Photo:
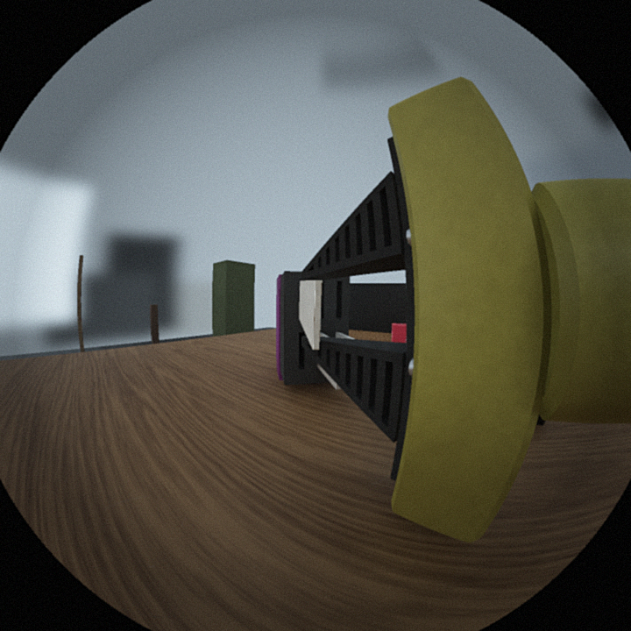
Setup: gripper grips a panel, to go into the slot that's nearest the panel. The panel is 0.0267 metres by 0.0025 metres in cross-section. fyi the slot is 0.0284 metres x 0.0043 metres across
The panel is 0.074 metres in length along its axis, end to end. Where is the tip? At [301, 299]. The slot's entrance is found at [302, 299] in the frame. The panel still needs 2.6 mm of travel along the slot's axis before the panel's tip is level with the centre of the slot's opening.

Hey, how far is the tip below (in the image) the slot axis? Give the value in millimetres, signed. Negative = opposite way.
0.6
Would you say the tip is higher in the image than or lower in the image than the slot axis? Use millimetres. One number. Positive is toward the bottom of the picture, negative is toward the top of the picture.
0.6
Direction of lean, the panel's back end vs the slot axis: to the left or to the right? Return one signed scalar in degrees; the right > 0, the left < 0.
-5
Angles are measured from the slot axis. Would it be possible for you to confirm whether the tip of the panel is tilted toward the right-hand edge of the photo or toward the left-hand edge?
It is tilted toward the right-hand edge.
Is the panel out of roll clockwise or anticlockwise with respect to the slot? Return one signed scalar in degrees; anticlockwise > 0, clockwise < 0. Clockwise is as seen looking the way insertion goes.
0
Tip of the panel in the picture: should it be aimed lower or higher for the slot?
lower
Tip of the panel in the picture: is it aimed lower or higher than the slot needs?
higher
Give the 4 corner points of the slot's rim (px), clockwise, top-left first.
[299, 279], [305, 279], [304, 318], [299, 318]
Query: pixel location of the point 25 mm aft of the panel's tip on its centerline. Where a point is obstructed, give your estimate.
[304, 303]
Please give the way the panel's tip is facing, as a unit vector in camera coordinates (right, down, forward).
[-0.14, -0.15, 0.98]
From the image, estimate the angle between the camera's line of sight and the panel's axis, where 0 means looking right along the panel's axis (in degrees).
7°
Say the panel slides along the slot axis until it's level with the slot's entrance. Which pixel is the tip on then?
[300, 299]
